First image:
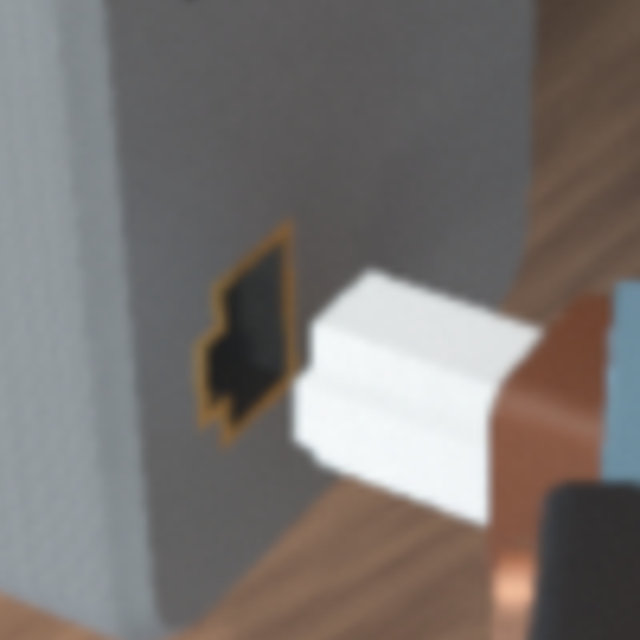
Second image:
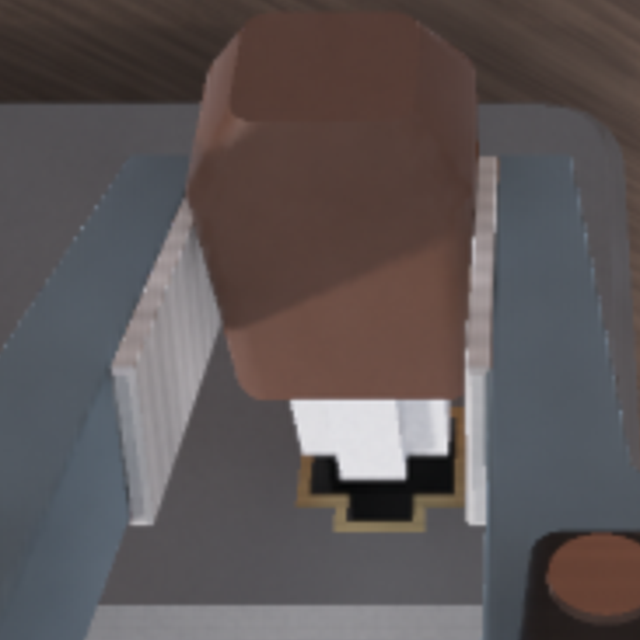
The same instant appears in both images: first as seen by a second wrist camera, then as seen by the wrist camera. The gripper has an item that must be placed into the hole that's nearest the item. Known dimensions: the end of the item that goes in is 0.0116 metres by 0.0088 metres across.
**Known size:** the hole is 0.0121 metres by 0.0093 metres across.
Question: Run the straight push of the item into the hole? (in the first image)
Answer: Yes. It's lined up and straight, so guide it straight in.
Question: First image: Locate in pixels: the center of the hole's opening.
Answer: (255, 334)
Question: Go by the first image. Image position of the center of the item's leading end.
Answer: (341, 365)
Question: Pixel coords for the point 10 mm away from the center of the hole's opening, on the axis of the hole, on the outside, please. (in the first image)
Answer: (380, 379)
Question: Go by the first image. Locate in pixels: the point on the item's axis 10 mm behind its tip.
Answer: (469, 411)
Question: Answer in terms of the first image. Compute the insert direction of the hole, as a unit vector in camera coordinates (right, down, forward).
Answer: [-0.91, -0.27, 0.32]
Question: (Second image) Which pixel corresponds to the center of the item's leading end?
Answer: (378, 417)
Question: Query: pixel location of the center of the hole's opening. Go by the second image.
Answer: (384, 456)
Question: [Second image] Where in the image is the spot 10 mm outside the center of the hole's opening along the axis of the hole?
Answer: (375, 398)
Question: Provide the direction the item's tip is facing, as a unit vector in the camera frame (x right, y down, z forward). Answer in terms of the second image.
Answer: [0.00, 0.69, 0.73]
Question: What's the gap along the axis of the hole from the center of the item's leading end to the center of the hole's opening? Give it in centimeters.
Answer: 0.69 cm
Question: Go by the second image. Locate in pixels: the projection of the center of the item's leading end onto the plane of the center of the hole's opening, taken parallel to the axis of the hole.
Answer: (384, 456)
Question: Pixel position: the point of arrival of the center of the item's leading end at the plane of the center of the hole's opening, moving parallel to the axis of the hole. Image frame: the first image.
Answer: (255, 334)
